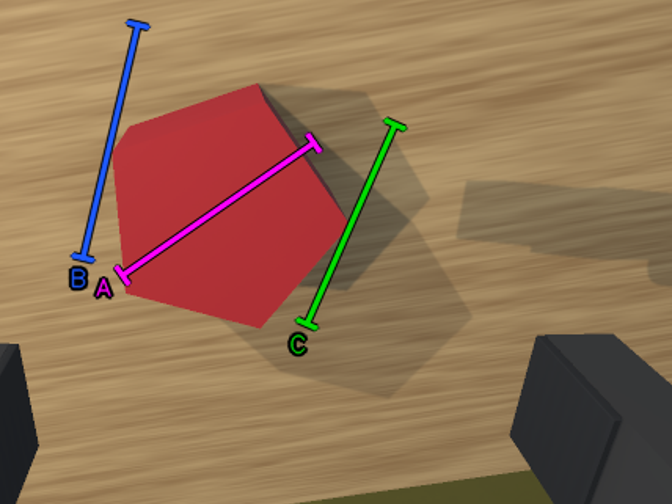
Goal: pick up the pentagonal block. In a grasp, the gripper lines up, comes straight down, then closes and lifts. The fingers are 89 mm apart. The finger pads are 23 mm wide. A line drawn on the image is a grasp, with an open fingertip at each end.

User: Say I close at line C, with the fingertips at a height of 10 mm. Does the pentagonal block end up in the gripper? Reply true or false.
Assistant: false
